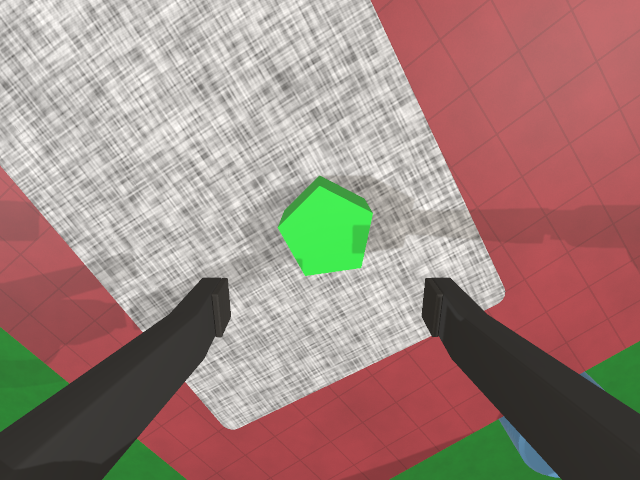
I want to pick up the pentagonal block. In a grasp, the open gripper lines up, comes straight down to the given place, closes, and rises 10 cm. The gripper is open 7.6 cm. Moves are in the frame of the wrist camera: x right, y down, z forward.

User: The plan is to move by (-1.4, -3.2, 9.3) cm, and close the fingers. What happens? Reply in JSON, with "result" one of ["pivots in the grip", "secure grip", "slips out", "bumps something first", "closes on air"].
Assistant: {"result": "bumps something first"}

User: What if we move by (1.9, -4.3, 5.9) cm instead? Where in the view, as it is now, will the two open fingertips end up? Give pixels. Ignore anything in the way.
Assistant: (289, 203) and (425, 203)

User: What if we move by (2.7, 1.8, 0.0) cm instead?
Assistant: (299, 343) and (492, 343)
